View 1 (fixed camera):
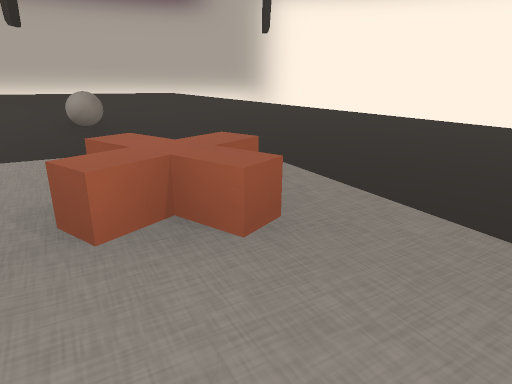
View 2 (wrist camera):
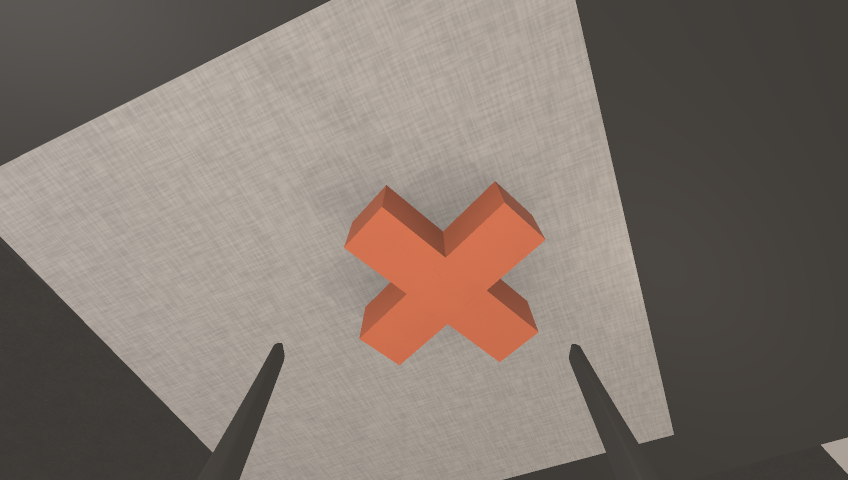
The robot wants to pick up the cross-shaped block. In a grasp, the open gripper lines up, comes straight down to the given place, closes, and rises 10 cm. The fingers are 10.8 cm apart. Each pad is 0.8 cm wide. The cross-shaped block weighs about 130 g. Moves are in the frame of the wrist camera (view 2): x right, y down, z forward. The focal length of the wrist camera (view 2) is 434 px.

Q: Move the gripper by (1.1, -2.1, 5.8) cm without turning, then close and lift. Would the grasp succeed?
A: Yes

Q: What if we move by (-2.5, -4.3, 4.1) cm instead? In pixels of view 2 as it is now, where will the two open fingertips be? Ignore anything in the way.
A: (258, 236) and (488, 238)

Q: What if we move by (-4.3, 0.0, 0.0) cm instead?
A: (170, 349) and (457, 351)

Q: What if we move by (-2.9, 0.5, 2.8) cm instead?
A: (237, 344) and (482, 345)

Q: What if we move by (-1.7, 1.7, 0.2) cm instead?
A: (239, 393) and (523, 394)
